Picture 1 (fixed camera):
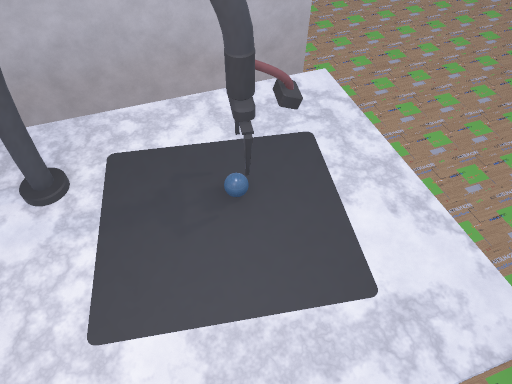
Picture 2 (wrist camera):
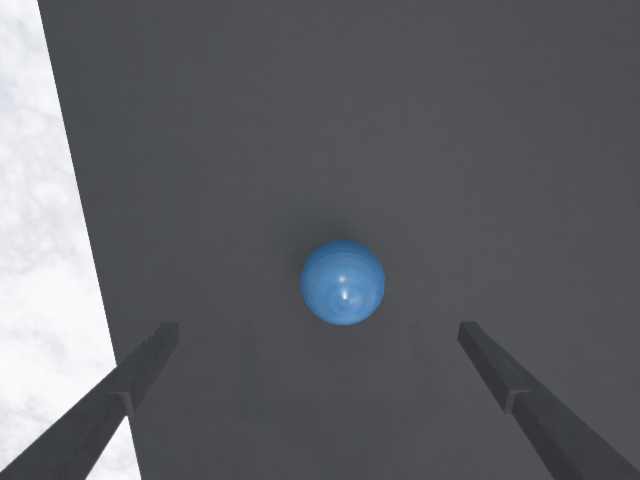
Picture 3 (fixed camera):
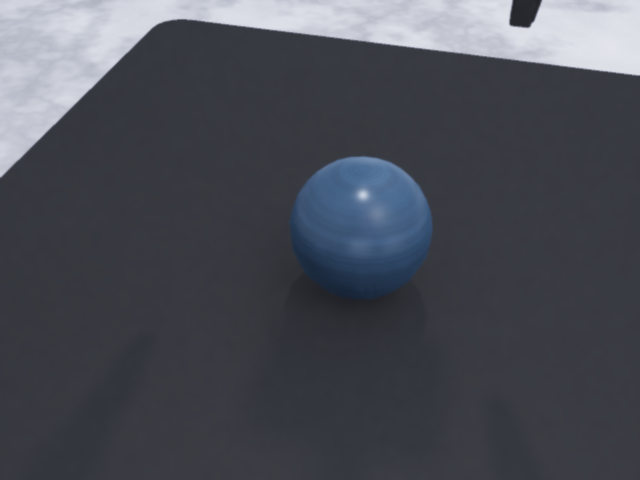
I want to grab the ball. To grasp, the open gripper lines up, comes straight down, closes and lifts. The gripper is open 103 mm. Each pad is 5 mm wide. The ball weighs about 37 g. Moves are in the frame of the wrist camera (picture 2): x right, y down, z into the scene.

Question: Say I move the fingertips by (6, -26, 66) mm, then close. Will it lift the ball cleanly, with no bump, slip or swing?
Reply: No

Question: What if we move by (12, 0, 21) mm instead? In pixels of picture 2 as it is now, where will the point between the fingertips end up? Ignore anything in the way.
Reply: (348, 318)

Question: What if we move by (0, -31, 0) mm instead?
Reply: (319, 248)

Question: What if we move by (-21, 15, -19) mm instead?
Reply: (250, 396)

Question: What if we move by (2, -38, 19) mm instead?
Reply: (324, 229)

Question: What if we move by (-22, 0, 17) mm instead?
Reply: (267, 321)

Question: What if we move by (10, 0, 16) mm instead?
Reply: (343, 321)

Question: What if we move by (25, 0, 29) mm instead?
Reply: (374, 314)

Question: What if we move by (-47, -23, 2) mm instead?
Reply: (194, 268)
